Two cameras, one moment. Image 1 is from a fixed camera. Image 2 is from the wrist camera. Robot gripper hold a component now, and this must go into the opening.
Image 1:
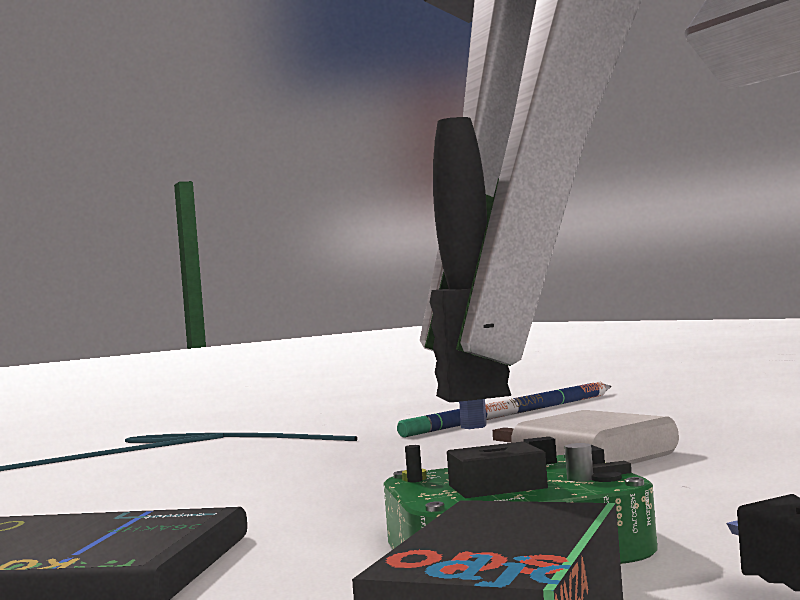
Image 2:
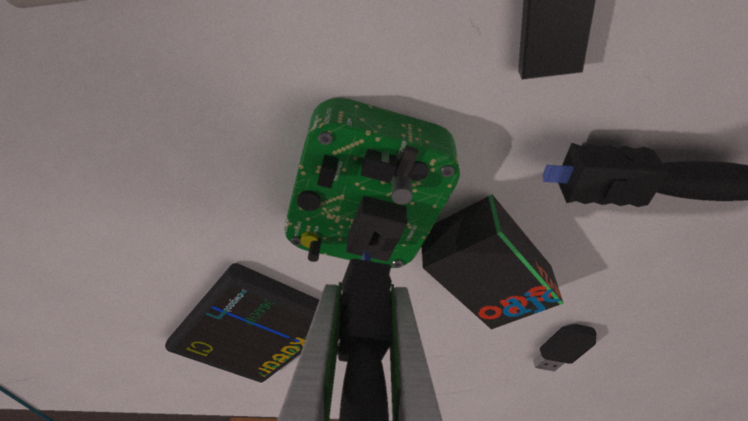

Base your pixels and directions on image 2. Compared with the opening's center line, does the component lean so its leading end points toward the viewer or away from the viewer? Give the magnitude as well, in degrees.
Toward, 1 degree

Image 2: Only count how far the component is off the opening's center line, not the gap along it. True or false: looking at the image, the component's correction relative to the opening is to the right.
True

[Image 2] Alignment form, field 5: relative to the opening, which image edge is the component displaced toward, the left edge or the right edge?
Left edge

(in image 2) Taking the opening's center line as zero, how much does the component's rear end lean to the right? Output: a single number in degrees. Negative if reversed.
2

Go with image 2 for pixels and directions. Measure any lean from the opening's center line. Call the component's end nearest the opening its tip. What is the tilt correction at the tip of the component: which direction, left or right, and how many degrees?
Right, 2°

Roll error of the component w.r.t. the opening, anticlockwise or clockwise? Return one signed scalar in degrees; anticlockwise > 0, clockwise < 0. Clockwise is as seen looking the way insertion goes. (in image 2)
2

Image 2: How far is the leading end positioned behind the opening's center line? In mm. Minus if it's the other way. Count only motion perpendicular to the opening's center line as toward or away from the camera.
3.0

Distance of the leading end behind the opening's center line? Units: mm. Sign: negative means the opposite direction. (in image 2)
3.0

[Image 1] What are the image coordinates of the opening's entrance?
[494, 450]

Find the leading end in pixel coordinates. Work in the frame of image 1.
[475, 427]

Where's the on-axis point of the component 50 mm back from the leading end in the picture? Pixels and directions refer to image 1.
[460, 216]

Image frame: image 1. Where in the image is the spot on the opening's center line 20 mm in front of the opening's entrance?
[487, 365]

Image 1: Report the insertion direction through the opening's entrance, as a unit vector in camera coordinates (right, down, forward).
[0.08, 1.00, 0.01]

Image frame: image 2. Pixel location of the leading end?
[365, 257]

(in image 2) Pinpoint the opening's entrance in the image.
[375, 239]

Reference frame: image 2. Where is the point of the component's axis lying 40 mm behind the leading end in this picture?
[364, 375]

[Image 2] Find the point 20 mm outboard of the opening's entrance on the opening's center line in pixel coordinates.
[373, 289]

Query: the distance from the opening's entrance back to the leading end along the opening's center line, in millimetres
5.4 mm

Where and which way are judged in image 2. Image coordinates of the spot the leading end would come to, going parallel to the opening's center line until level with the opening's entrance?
[366, 245]

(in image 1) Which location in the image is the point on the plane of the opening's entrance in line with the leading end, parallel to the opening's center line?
[477, 450]

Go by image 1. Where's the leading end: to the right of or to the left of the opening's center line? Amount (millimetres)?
Left, 4.1 mm

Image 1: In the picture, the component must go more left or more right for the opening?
More right
